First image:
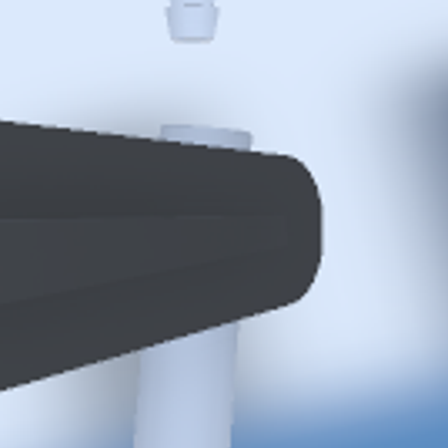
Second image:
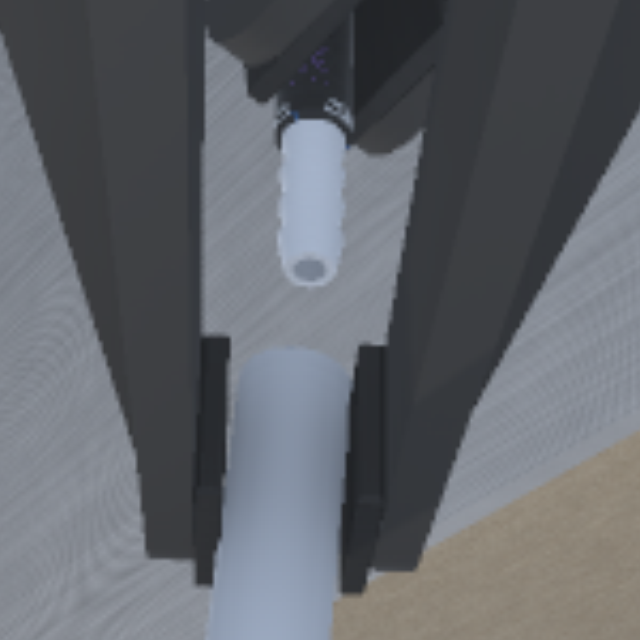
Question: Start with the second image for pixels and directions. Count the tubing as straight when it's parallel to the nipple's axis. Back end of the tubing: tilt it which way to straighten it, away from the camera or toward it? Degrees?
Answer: Away from the camera, 3°
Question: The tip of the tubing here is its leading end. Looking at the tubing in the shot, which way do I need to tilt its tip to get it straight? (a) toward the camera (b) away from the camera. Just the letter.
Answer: a
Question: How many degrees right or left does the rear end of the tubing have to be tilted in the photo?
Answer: 4° right.
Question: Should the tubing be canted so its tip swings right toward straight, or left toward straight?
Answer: Left
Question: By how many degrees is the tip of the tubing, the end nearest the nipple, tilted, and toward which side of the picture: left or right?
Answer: 4° to the right
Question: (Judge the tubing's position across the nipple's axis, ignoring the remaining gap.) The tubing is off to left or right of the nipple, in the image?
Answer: Left
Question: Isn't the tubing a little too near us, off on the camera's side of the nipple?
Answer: No
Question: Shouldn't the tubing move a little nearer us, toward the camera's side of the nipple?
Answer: Yes
